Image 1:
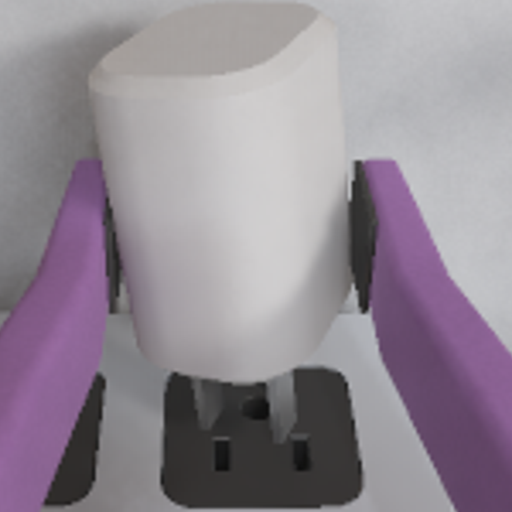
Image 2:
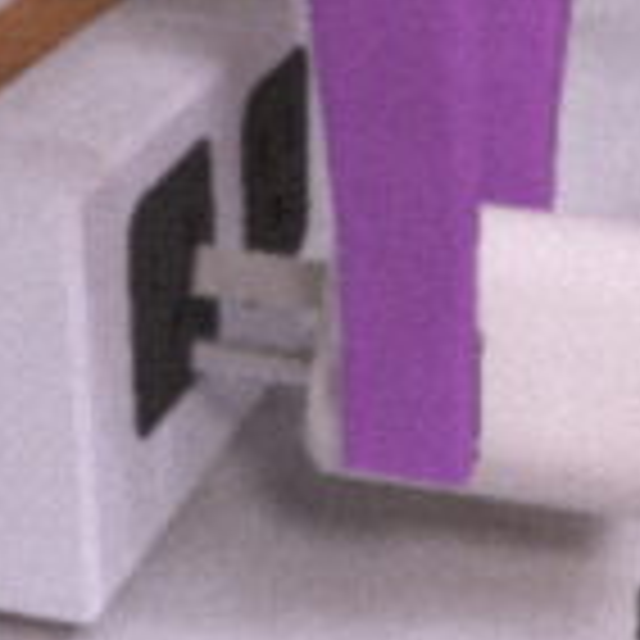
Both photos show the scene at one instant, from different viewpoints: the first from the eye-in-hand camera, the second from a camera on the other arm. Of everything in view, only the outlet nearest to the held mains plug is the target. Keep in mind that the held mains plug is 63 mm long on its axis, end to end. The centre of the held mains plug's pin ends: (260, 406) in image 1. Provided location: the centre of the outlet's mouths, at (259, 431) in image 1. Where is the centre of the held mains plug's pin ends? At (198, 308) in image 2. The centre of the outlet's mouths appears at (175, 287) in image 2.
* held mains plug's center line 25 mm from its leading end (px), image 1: (244, 276)
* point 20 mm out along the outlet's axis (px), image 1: (264, 335)
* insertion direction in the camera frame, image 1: [0.00, 0.84, 0.54]
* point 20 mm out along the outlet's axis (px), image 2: (321, 306)
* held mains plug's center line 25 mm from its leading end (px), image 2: (386, 335)
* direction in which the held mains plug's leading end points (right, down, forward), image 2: [-0.98, -0.14, 0.15]
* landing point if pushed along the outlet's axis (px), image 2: (176, 305)
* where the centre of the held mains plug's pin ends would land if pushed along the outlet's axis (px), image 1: (260, 420)
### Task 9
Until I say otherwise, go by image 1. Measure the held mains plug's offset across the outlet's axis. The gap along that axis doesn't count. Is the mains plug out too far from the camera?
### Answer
Yes
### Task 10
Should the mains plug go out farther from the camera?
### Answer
No
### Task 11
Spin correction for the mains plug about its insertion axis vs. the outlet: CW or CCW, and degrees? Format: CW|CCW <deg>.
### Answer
CCW 25
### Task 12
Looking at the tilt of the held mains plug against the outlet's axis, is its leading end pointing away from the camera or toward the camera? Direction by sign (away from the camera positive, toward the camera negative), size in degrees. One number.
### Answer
-4
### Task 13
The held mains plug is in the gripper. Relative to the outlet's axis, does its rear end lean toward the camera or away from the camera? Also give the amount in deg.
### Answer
4° away
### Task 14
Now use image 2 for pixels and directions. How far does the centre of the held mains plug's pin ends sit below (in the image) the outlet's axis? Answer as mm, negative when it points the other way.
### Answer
2.3
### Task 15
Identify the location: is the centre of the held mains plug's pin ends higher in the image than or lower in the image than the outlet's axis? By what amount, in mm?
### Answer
2.3 mm lower
